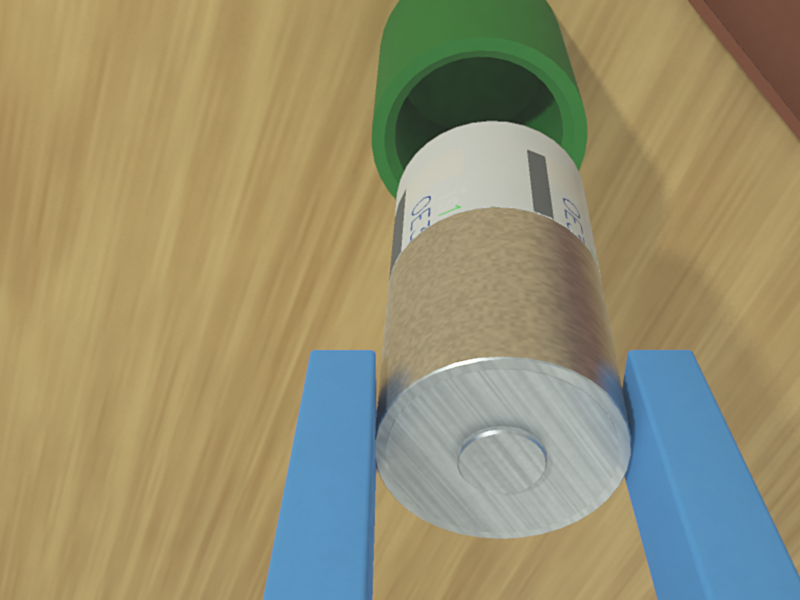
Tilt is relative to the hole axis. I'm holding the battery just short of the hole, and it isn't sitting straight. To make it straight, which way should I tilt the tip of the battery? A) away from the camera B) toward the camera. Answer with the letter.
A

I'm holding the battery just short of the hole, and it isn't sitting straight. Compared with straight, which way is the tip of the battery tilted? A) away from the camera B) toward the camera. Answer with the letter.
B

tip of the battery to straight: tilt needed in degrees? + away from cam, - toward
+2°

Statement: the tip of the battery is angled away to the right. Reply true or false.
true

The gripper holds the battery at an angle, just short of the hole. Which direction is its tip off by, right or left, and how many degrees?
Right, 2 degrees

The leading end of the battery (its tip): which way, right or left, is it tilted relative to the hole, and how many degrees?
Right, 2°

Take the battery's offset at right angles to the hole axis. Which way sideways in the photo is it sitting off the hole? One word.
right

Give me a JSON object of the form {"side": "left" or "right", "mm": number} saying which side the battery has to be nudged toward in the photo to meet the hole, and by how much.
{"side": "left", "mm": 0.8}
